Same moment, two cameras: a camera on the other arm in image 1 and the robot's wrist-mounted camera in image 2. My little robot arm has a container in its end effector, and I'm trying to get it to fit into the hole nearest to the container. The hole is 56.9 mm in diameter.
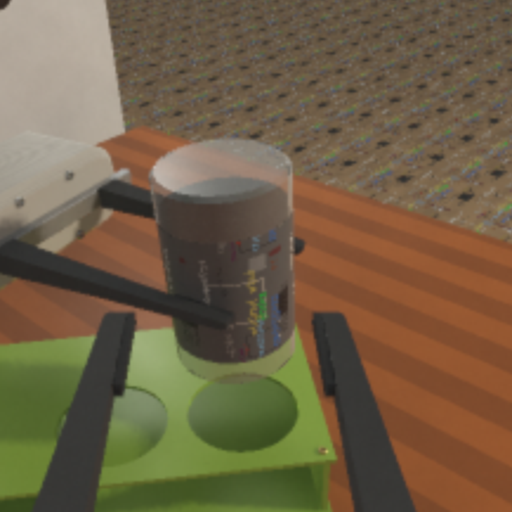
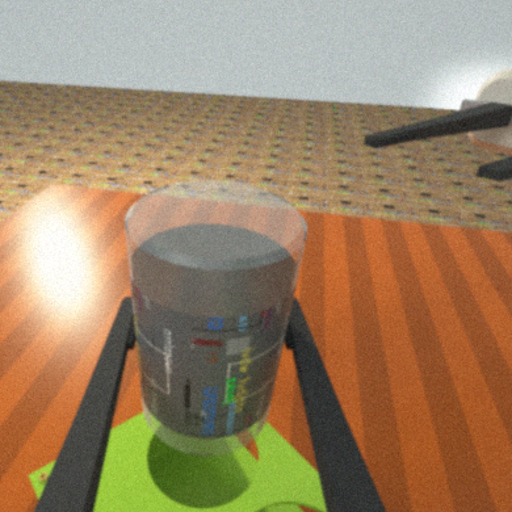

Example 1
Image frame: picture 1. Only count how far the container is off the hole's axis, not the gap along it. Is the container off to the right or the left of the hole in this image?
The left
